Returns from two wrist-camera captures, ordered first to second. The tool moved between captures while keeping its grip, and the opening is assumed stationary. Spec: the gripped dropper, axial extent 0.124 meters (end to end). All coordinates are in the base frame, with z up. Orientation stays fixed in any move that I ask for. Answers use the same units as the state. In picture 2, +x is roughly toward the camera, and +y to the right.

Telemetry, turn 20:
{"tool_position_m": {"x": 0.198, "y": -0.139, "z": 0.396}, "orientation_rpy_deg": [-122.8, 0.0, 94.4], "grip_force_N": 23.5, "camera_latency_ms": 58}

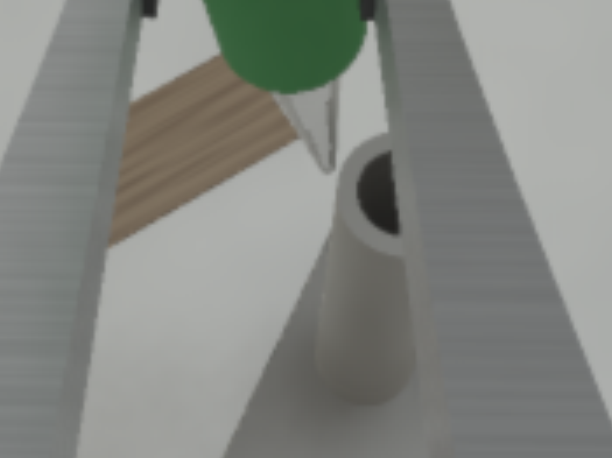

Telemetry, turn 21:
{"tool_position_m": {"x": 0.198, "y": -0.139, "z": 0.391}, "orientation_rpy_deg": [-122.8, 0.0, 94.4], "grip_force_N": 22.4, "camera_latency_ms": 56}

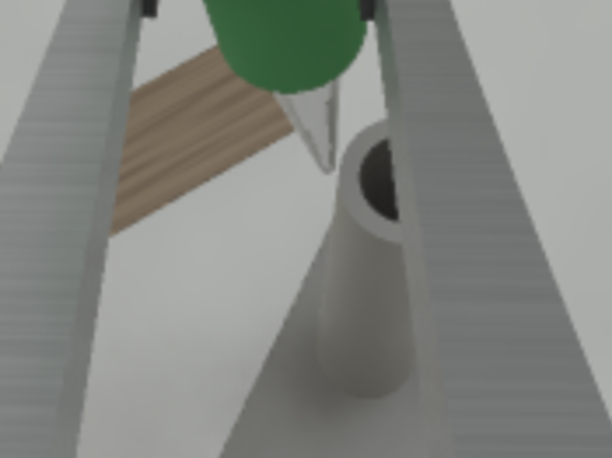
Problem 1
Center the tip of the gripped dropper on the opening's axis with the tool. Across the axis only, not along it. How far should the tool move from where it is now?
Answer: {"x": 0.000, "y": 0.011, "z": 0.000}
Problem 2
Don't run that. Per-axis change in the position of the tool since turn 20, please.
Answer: {"x": 0.000, "y": 0.000, "z": -0.005}
